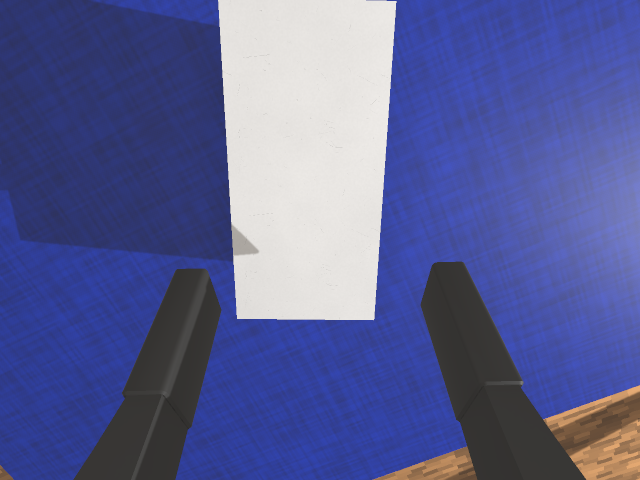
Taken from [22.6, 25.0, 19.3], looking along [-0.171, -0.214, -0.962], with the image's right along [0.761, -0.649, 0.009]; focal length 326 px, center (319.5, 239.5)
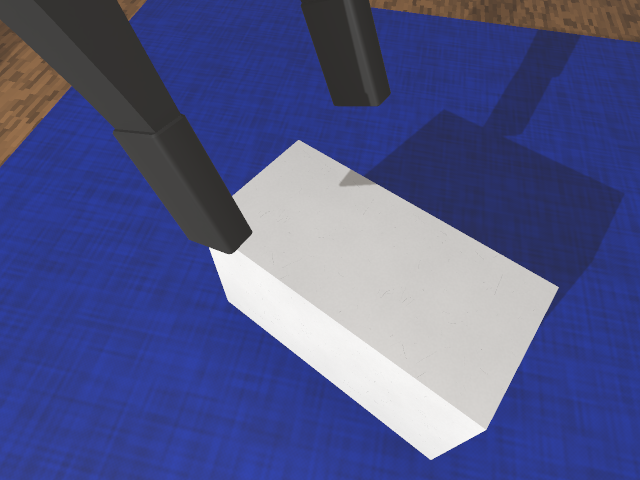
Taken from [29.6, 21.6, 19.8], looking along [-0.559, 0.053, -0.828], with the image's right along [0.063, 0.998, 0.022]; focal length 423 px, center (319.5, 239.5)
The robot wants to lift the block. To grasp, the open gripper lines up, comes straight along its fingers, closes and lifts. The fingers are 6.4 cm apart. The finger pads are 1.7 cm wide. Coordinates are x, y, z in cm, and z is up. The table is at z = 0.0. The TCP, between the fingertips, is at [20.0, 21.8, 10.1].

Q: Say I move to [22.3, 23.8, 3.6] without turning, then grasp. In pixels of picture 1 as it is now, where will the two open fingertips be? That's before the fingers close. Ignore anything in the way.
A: [260, 172] and [396, 168]

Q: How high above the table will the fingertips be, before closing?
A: 3.6 cm

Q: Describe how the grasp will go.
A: A finger hits the block on the way in.
